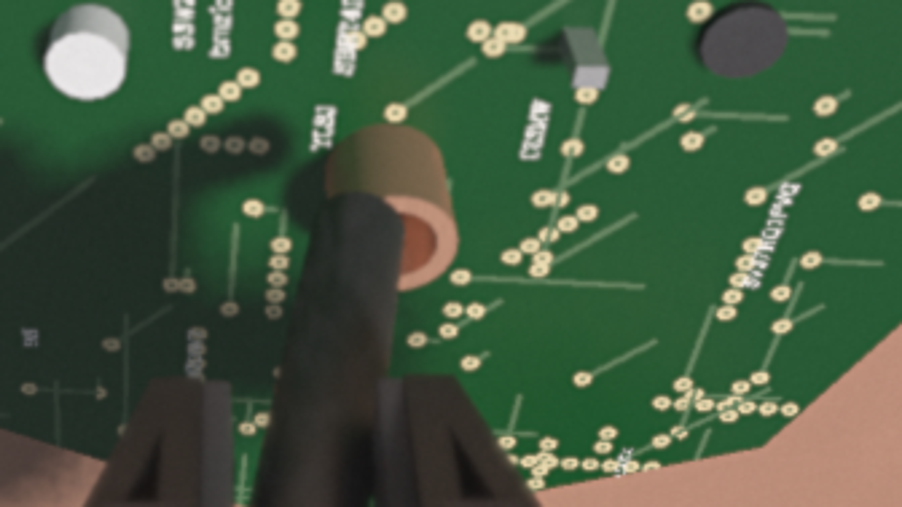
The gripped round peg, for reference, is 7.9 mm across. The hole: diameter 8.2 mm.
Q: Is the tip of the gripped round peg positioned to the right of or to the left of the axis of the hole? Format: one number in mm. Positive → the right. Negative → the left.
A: -3.0

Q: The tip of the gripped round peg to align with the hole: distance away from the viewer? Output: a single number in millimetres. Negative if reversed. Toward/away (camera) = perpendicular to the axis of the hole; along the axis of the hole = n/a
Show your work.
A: Tip at (358, 229), hole at (394, 245)
Gap along the axis ≈ 8.6 mm
Pushed straight in, it lands at (351, 167)
Its miss has a component of 82.2 px toward the viewer
Scale that way ≈ 8.3 px/mm
Offset = 82.2 / 8.3 = 9.9 mm
=> 9.9

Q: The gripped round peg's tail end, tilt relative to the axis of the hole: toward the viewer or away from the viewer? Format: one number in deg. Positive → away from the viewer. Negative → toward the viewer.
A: -6

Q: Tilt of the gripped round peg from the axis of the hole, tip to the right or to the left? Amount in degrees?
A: Right, 9°
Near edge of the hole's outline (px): (390, 212)
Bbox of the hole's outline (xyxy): [350, 212, 437, 276]
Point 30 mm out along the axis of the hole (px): (430, 505)
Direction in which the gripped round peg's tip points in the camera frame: [0.22, -0.52, 0.82]
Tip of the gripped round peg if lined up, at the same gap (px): (403, 309)
